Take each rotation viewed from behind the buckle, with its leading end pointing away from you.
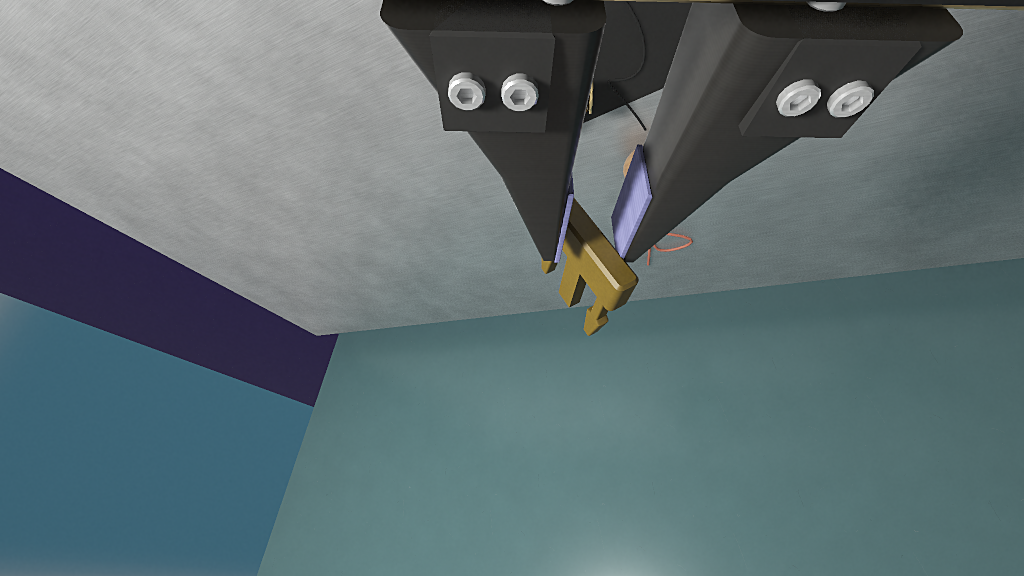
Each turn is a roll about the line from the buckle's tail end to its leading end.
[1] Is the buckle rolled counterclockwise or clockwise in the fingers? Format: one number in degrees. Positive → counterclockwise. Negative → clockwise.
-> 30

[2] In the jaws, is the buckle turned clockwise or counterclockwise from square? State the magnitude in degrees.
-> counterclockwise, 30°
